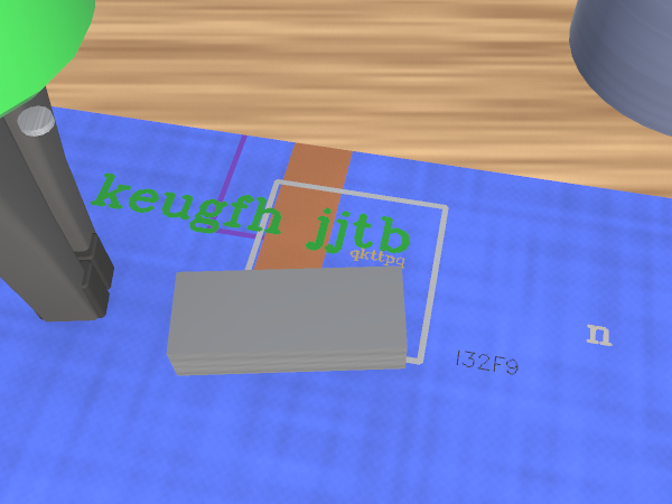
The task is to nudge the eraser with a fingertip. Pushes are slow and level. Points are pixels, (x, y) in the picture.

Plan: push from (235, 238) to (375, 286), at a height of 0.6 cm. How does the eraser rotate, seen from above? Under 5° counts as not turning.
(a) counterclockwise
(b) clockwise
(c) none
b

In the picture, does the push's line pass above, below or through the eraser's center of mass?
Above it

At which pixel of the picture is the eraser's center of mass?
(290, 320)

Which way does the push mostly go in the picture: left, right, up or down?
right
